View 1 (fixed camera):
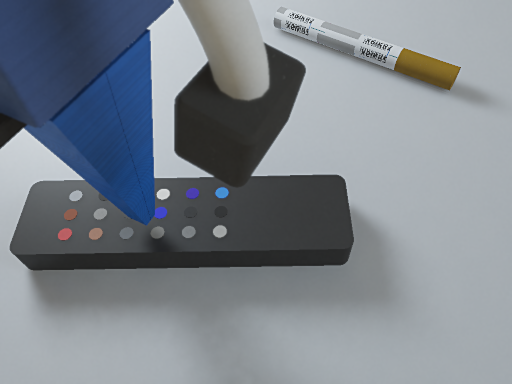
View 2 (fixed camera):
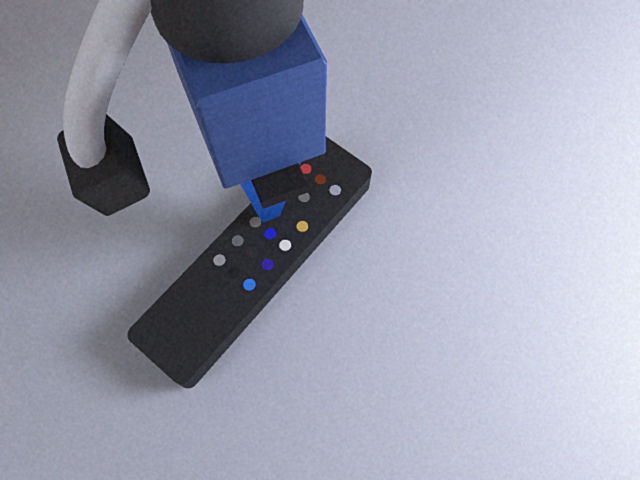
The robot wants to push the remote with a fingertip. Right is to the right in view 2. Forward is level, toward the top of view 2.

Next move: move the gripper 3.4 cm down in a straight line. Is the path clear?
No
